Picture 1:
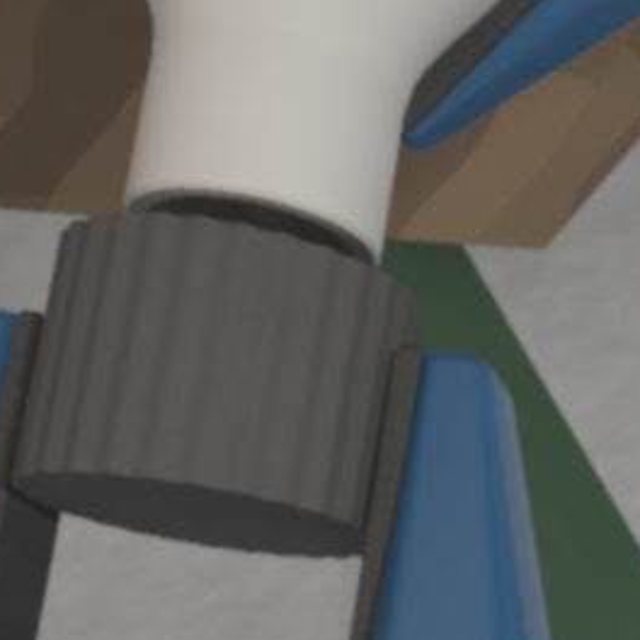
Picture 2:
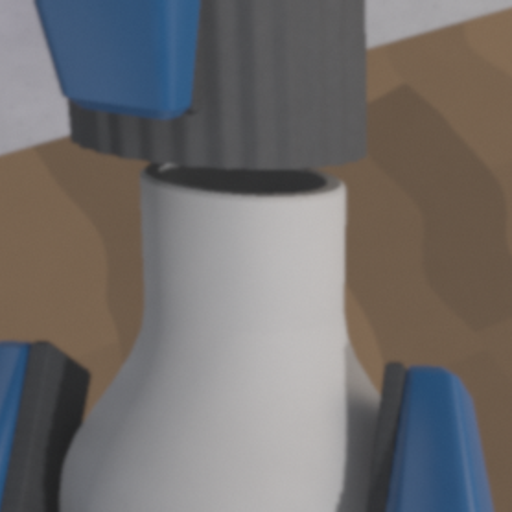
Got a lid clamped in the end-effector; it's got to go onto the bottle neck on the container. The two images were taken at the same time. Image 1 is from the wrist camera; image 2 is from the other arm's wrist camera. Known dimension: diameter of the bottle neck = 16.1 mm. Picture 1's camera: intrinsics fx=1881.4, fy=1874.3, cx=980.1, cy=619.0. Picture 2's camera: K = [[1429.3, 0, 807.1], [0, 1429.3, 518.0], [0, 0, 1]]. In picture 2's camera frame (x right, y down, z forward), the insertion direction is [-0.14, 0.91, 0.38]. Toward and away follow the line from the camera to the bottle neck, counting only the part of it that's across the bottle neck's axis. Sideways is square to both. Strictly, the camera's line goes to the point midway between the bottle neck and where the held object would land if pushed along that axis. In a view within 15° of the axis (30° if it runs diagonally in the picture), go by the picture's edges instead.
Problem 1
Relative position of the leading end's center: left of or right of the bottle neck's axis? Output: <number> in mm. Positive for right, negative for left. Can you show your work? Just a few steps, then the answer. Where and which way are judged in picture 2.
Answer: Leading end at x=223, y=145, bottle neck at x=245, y=176
Gap along the axis ≈ 2.2 mm
Pushed straight on, it lands at x=224, y=171
Its miss has a component of 20.8 px left
Scale that way ≈ 12.81 px/mm
Offset = 20.8 / 12.81 = 1.6 mm
Answer: -1.6
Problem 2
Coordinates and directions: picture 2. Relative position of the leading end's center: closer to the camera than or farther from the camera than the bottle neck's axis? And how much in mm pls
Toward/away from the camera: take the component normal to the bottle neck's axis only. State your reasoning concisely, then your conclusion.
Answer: Picture 2: leading end at x=223, y=145, bottle neck at x=245, y=176
Picture 1: leading end at x=248, y=279, bottle neck at x=253, y=238
Let g be the gap along the axis, d the offset away from picture 2's camera, and s the offset to the right in picture 2
s ≈ -1.6 mm
In picture 2 it looks 2.4 mm out along the axis: 0.98 g + 0.2 d = 2.4
In picture 1 it looks 0.1 mm across the axis (right is positive): -0.74 d - 0.67 s = 0.1
Solving: g = 2.2 mm, d = 1.3 mm
Answer: farther, 1.3 mm
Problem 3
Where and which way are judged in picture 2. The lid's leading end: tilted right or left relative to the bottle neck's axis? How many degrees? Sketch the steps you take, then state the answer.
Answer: Leading end at x=223, y=145
10 mm back along its center line: x=218, y=19
If it were straight, that would be at x=221, y=20
The difference has a component of 3.5 px left
At about 13.38 px/mm, that's 3.5 / 13.38 = 0.3 mm
Its rear end leans asin(0.3 / 10) = 2° that way, so its leading end points right
Answer: right, 2°
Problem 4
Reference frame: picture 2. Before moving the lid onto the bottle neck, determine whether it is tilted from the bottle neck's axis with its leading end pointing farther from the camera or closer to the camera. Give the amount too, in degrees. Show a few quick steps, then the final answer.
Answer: Leading end at x=223, y=145
10 mm back along its center line: x=218, y=19
If it were straight, that would be at x=221, y=20
The difference has a component of 0.4 px farther from the camera
At about 1.4 px/mm, that's 0.4 / 1.4 = 0.3 mm
Its rear end leans asin(0.3 / 10) = 2° that way, so its leading end points closer to the camera
Answer: closer, 2°
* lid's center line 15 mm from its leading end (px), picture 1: x=208, y=495
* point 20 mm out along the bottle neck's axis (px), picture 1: x=202, y=528
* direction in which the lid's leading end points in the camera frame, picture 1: [0.10, -0.98, 0.18]
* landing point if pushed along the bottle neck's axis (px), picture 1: x=253, y=249
